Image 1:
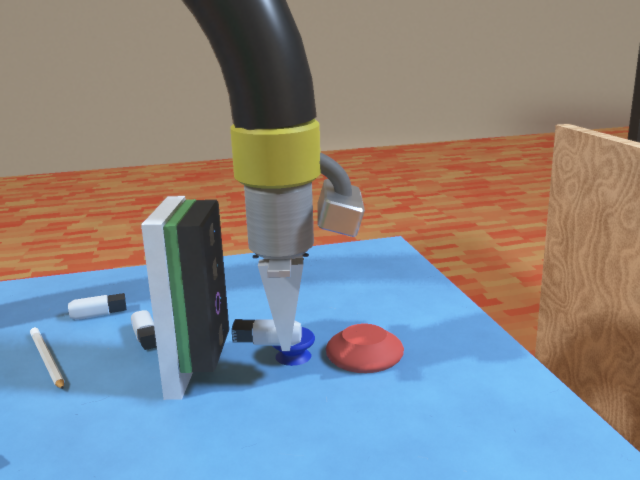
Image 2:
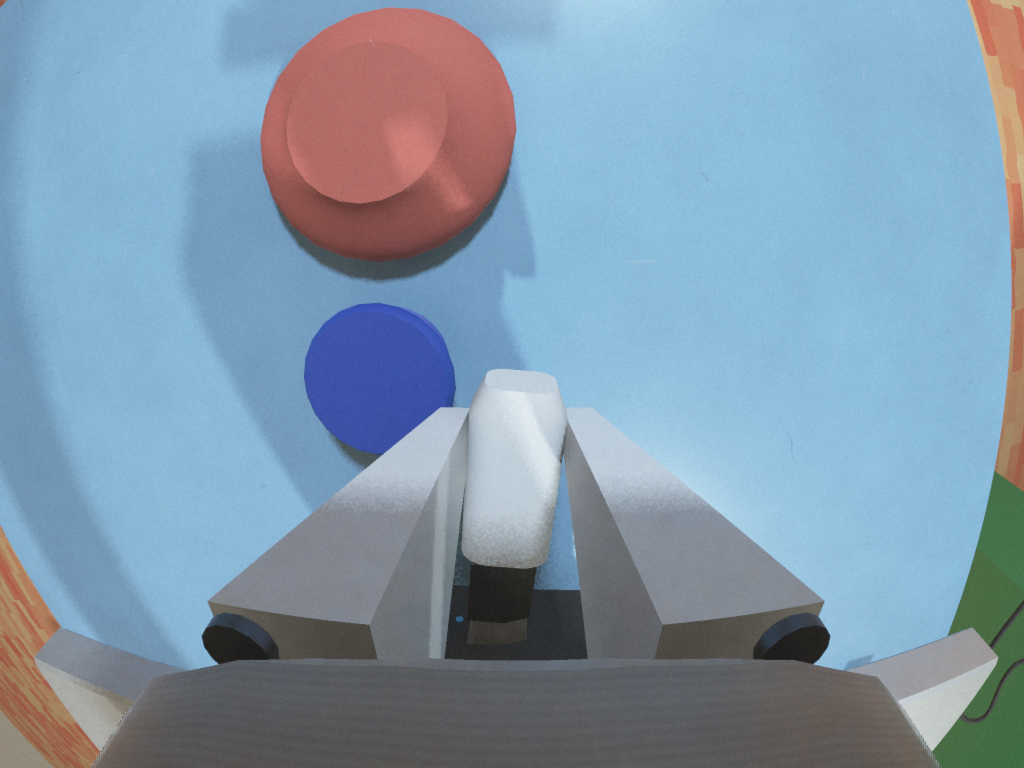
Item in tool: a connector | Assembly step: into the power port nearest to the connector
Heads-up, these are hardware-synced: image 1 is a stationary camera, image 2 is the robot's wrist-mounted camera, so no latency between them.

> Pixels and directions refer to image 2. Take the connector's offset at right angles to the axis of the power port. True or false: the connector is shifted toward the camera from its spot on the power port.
True
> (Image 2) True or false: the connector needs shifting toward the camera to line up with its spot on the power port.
False
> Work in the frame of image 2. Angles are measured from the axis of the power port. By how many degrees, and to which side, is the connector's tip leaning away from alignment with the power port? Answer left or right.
3 degrees, left
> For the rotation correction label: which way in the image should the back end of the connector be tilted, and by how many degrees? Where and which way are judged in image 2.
Left, 3°
